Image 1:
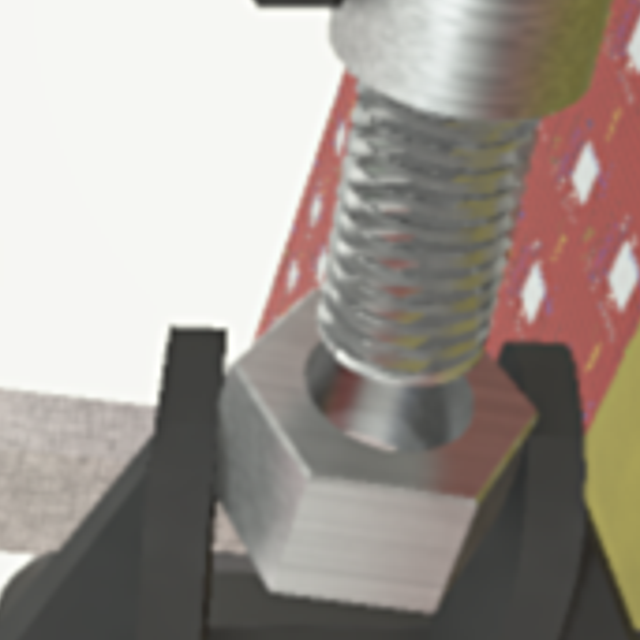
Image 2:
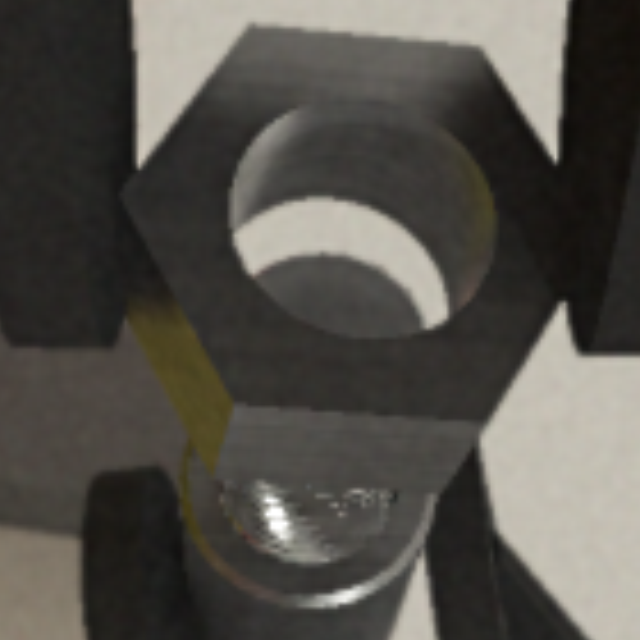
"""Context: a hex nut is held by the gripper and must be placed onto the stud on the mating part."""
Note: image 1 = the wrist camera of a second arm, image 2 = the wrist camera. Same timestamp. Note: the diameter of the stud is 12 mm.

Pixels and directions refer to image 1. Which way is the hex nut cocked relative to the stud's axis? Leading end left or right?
right
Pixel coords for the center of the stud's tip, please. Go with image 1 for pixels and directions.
(401, 330)
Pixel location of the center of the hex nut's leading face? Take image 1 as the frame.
(390, 386)
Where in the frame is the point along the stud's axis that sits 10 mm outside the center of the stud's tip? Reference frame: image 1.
(378, 441)
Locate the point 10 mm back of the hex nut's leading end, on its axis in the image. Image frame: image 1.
(353, 490)
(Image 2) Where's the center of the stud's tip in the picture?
(324, 347)
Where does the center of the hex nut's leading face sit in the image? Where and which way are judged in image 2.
(329, 307)
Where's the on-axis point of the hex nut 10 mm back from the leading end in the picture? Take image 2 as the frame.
(363, 216)
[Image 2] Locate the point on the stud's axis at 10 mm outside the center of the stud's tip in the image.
(334, 265)
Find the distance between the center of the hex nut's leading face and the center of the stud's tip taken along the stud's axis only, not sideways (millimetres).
5 mm
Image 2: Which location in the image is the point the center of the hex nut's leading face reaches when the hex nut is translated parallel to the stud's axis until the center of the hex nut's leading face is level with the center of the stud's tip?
(324, 345)
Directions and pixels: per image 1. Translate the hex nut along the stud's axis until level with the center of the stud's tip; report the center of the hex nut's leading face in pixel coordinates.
(402, 329)
